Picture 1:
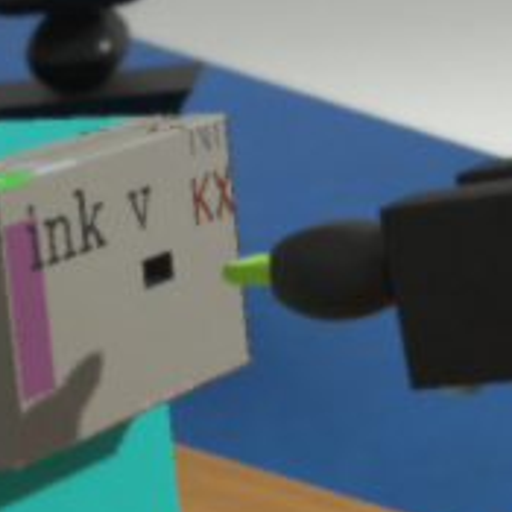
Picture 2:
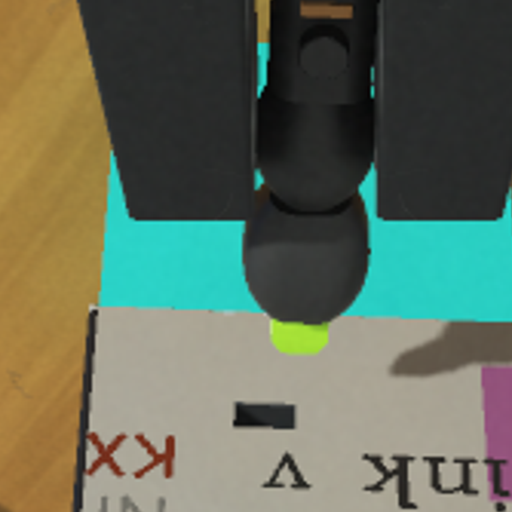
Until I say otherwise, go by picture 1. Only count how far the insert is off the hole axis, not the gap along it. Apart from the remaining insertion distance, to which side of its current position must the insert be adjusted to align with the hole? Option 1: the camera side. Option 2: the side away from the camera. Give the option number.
2
